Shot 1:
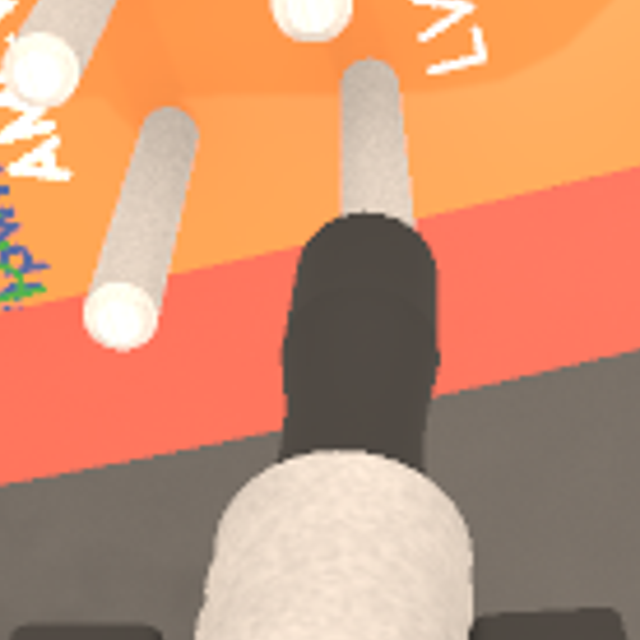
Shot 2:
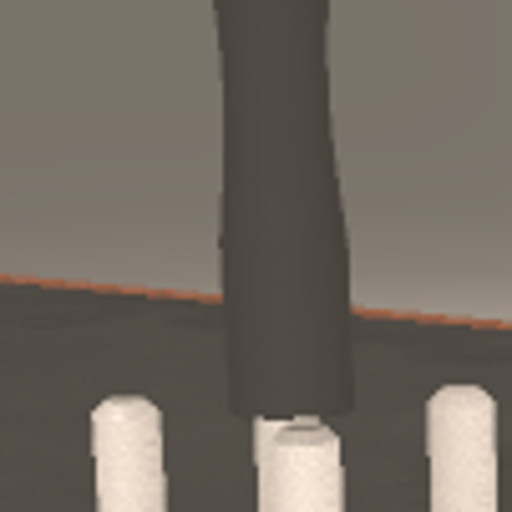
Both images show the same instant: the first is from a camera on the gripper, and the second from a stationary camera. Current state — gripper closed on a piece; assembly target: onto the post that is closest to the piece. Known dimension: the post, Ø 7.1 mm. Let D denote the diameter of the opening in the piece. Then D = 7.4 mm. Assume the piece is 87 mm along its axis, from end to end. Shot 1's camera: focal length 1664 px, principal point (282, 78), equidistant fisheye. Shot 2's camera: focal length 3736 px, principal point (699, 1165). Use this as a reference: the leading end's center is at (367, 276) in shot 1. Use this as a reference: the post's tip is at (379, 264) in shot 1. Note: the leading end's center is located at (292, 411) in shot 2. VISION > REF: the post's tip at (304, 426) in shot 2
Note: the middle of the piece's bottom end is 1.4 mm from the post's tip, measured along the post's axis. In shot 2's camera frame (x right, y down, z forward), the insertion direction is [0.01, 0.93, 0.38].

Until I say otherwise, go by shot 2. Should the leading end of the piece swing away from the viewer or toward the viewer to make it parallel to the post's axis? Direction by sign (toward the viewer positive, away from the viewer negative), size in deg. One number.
-3

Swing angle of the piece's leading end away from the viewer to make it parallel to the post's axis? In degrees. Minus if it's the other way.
3

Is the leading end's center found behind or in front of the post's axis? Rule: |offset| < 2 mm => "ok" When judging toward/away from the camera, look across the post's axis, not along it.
ok

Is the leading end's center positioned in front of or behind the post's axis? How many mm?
Behind, 0.7 mm
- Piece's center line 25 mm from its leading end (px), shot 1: (356, 404)
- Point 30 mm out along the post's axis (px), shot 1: (388, 428)
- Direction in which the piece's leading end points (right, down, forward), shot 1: [0.08, -0.29, 0.95]
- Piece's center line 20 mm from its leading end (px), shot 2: (282, 211)
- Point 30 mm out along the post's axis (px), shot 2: (290, 125)
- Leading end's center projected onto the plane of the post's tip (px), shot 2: (293, 425)
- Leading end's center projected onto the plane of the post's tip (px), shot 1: (366, 270)
